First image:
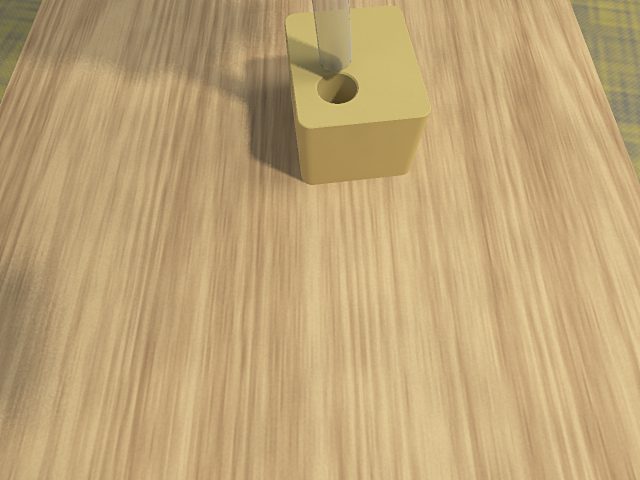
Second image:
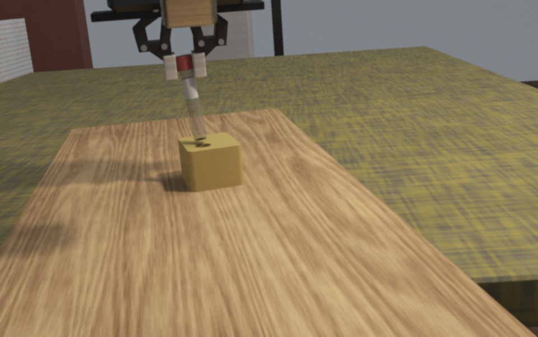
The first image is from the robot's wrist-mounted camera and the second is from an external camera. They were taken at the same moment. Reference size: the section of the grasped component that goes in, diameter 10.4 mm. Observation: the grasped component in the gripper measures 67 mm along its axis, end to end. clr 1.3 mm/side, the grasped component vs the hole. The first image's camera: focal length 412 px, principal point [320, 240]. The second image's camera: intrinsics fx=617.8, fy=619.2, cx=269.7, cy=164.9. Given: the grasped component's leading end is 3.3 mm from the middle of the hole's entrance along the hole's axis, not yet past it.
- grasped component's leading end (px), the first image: [336, 61]
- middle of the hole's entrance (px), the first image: [337, 87]
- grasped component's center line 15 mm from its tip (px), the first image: [332, 18]
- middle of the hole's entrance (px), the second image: [202, 145]
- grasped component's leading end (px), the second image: [200, 139]
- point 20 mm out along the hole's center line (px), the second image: [199, 120]
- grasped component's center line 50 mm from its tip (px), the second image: [187, 76]
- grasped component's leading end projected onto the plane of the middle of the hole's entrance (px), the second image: [201, 143]
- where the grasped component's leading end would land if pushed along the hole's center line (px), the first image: [335, 69]
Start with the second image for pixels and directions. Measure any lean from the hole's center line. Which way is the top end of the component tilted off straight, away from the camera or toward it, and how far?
Away from the camera, 2 degrees
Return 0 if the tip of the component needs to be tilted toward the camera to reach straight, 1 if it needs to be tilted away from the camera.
1
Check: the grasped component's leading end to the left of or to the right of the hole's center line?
left
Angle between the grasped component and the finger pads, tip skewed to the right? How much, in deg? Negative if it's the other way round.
6
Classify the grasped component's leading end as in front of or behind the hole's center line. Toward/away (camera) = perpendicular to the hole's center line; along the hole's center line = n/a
behind
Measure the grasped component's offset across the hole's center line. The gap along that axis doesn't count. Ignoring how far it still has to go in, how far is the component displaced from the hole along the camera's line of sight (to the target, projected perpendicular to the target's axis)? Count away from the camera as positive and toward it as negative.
+7.7 mm
